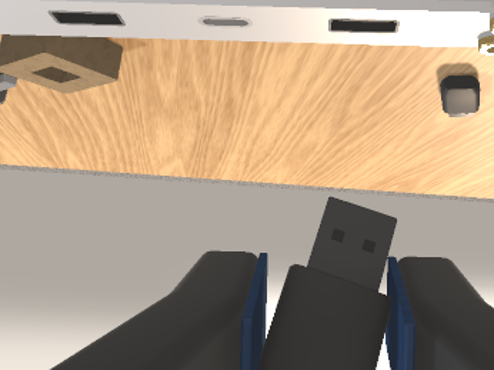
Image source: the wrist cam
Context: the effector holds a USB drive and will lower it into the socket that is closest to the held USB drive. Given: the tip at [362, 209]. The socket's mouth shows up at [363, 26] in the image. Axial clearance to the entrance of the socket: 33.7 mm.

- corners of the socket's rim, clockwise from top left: [331, 19], [397, 21], [394, 32], [331, 30]
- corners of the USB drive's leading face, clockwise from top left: [329, 195], [398, 218], [394, 222], [328, 200]
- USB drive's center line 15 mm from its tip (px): [335, 300]
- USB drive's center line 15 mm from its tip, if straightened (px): [362, 305]
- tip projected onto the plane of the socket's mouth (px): [362, 29]
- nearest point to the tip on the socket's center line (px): [363, 207]
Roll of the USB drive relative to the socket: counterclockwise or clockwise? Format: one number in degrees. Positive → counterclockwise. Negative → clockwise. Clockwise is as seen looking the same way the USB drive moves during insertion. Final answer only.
0
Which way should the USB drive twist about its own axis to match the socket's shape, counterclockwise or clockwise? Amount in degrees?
0°
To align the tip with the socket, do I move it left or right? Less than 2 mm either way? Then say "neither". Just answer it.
neither
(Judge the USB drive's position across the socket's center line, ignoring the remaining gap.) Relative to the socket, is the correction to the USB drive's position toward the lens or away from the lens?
Toward the lens
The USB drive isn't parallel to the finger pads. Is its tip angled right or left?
right
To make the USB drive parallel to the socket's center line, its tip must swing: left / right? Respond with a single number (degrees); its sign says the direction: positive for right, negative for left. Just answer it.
-16
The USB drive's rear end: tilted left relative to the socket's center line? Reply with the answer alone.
yes
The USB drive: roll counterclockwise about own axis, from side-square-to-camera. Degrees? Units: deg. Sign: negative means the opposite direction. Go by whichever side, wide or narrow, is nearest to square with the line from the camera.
-1
